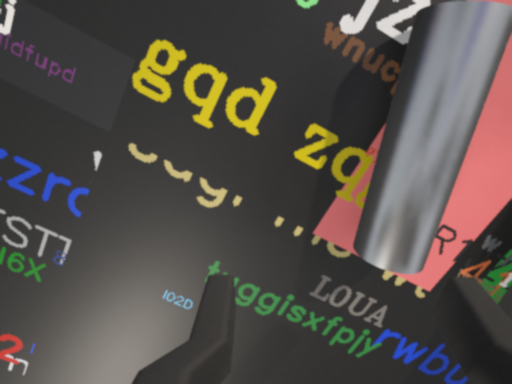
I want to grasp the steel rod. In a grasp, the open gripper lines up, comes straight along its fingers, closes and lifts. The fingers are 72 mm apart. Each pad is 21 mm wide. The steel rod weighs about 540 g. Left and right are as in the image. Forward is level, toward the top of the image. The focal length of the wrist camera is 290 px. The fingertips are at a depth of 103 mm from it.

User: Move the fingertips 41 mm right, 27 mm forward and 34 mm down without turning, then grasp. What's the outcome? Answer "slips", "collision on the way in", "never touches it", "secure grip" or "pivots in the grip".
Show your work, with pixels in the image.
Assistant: Open fingertips: (334, 193) and (502, 194)
Their height above the table: 13 mm
Way in: clear.
The fingers overlap it by 21 mm from their tips.
Width at the pads: 30 mm
Once gripped, the pads press on it head-on.
Weight: about 540 g
Center of mass: (420, 150)
The pads can hold that.
Answer: secure grip
